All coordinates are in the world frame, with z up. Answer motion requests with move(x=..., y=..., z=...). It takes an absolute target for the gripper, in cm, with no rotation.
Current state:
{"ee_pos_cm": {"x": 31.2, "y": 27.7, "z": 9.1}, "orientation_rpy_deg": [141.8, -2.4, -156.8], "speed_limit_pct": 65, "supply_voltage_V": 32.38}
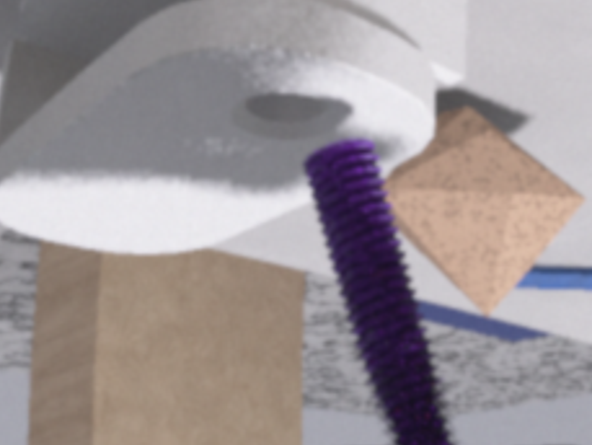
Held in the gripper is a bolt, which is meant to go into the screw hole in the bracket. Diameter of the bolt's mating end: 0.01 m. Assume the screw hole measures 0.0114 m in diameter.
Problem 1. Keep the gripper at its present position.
move(x=31.2, y=27.7, z=9.1)
